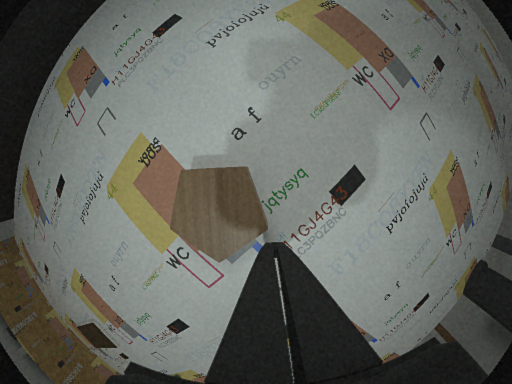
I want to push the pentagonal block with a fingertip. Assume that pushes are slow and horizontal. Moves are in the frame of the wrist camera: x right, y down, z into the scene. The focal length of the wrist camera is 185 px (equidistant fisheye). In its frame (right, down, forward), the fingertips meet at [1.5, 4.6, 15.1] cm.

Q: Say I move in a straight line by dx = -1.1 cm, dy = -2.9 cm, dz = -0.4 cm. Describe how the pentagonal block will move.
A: It slides, and turns counterclockwise by about 20° (seen from above).
